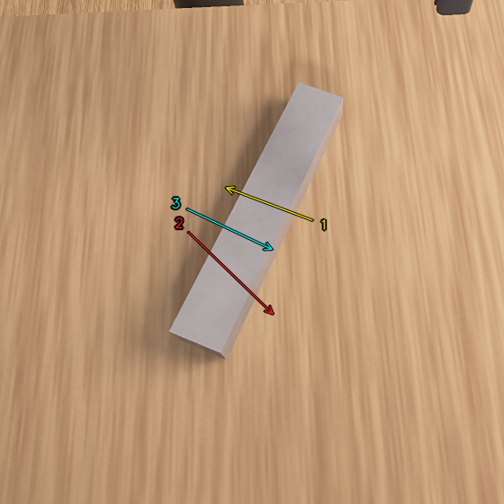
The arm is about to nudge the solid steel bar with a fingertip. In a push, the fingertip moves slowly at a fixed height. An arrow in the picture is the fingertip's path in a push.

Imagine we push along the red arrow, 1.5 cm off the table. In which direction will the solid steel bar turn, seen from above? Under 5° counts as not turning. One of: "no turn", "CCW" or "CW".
CCW
